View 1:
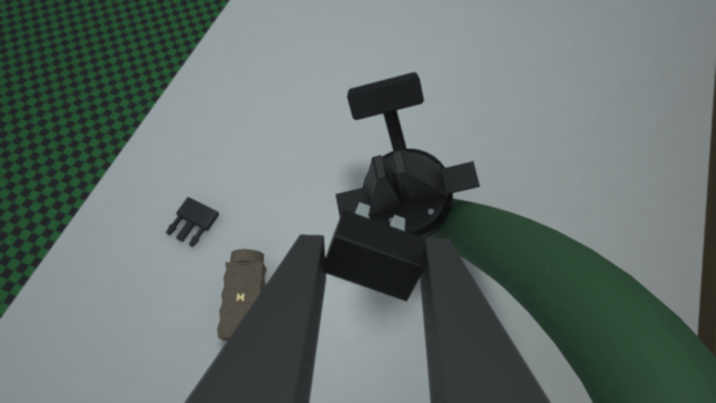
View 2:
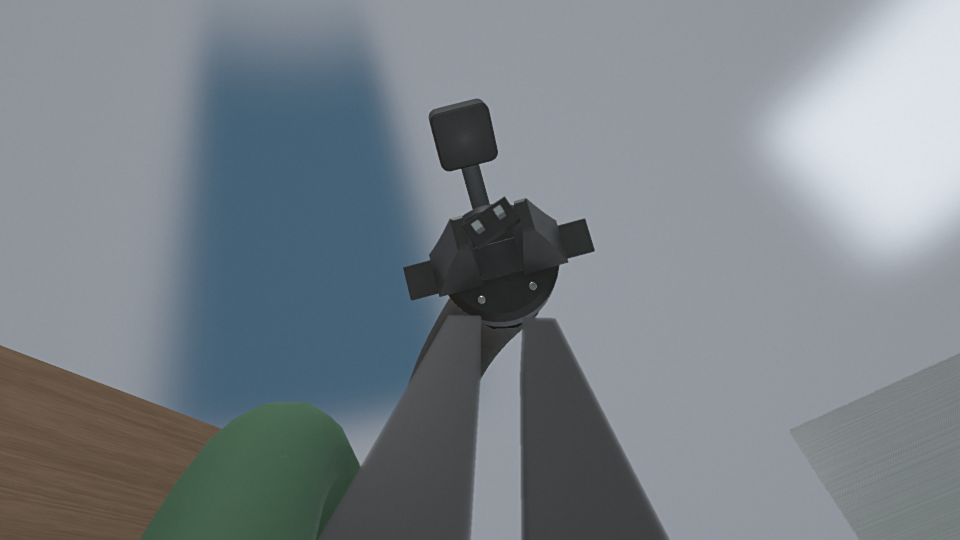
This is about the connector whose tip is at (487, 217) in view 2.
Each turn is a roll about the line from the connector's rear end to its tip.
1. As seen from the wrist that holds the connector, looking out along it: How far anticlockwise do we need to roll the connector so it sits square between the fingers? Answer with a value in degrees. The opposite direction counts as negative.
19
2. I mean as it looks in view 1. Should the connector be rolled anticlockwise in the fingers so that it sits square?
yes
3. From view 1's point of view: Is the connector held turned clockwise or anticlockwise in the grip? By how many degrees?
19 degrees clockwise
